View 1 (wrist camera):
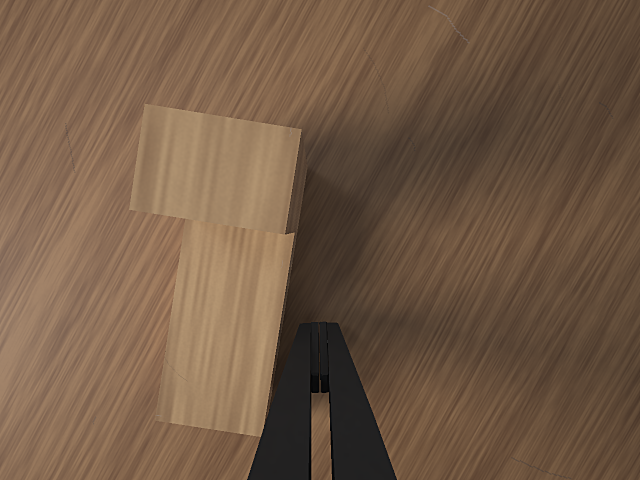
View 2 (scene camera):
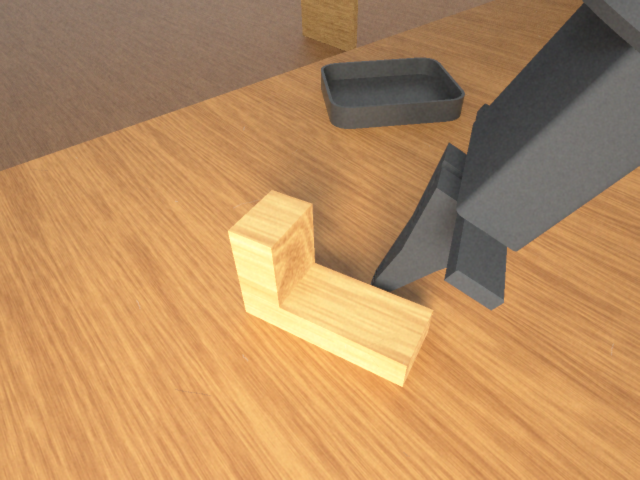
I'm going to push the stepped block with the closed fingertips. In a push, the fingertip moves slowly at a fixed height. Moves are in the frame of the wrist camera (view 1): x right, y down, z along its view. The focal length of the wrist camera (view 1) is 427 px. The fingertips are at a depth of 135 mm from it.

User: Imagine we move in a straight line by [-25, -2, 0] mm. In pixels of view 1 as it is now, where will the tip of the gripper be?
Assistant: [238, 324]

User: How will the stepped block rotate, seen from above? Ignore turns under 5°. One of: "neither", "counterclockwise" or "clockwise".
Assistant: clockwise
